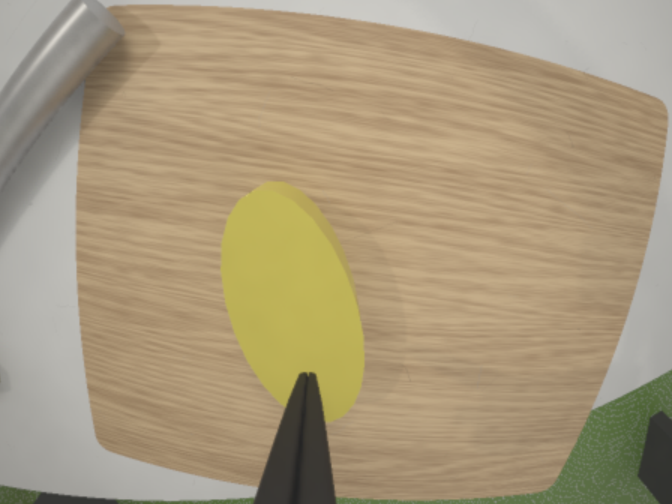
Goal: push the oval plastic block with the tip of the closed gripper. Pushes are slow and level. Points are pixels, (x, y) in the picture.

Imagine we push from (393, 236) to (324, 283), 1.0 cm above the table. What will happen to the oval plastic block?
It slides along with almost no turn.
